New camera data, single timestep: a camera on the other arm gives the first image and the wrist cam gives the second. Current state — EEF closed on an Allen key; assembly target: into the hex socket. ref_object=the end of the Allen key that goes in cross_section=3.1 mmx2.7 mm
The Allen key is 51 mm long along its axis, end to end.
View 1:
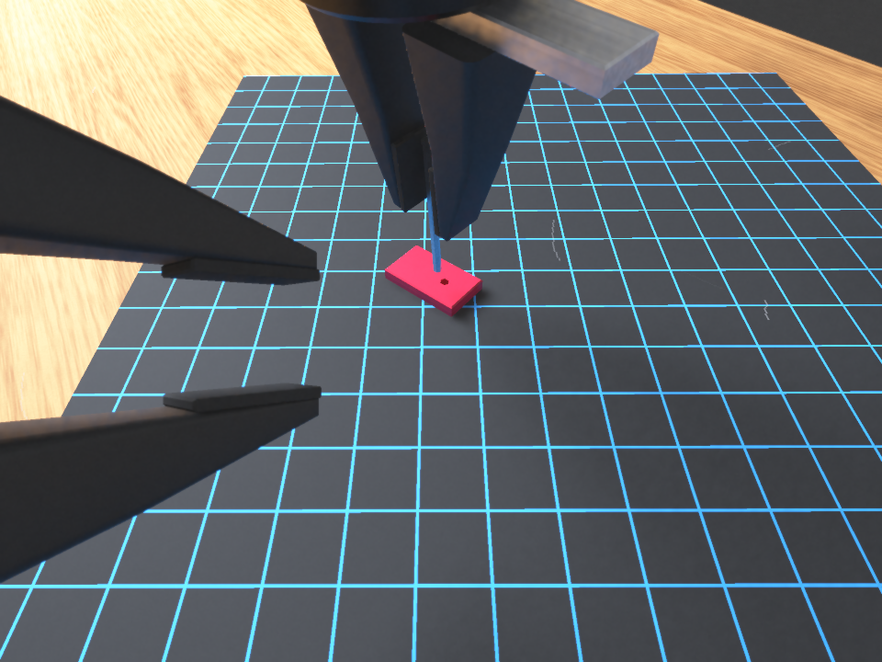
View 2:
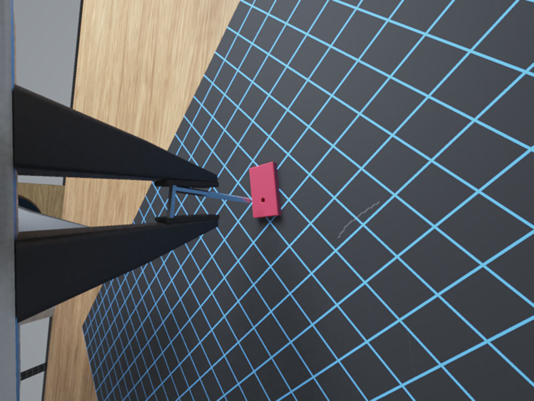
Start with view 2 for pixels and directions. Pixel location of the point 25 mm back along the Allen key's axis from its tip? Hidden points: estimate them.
(217, 195)

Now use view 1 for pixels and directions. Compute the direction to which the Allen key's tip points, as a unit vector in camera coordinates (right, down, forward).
[0.06, 0.68, 0.73]

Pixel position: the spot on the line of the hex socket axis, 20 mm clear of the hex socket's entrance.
(445, 240)

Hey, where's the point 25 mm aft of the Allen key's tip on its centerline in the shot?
(432, 212)

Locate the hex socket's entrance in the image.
(444, 281)

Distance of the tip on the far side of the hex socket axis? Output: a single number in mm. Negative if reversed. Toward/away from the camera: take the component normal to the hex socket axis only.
-3

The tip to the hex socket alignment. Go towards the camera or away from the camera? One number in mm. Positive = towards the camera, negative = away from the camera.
-3

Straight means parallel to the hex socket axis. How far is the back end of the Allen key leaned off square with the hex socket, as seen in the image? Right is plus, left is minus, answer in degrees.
-3°

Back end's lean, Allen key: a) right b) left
b

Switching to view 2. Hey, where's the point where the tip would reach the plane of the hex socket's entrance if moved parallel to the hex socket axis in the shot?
(257, 201)

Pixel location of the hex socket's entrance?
(262, 200)

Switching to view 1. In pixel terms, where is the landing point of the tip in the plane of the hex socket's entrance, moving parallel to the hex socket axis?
(437, 287)

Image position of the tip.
(437, 270)

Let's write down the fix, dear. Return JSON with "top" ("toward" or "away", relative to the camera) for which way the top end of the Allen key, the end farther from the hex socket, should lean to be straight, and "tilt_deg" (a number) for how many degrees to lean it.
{"top": "toward", "tilt_deg": 2}

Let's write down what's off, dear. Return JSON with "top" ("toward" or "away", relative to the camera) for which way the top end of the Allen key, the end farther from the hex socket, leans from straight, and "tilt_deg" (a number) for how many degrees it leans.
{"top": "away", "tilt_deg": 2}

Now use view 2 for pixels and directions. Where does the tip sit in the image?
(248, 200)

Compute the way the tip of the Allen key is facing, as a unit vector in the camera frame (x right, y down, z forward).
[0.59, 0.10, 0.80]

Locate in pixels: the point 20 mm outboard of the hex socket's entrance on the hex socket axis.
(241, 199)

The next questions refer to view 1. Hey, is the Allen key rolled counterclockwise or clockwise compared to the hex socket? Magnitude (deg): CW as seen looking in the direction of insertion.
Unclear from this view: probably between 31 degrees clockwise and 10 degrees counterclockwise. I'd look again from closer, or from another side.

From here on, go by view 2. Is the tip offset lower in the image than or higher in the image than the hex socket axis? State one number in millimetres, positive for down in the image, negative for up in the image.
1

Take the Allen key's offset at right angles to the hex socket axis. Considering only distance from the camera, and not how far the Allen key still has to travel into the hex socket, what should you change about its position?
Move it closer to the camera

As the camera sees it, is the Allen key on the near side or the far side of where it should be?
the far side
